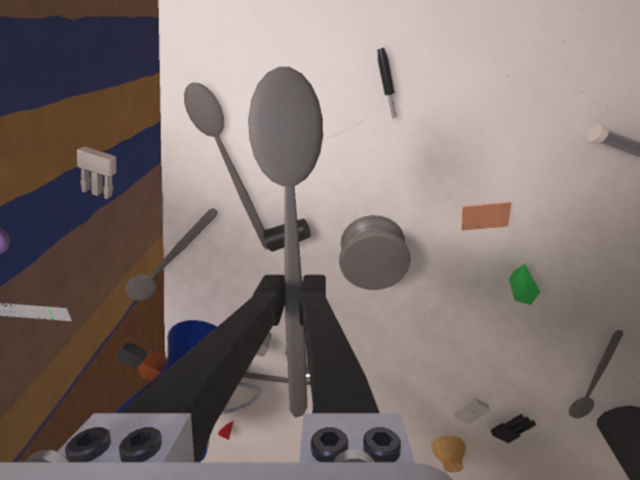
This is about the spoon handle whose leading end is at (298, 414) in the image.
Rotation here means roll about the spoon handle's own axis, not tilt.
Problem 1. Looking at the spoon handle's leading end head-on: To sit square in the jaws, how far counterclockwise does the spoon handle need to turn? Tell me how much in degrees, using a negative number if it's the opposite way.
+21

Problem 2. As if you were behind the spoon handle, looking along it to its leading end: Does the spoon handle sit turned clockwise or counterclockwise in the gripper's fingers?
Counterclockwise

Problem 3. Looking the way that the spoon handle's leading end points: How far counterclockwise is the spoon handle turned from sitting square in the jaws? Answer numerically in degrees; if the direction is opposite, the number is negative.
+21
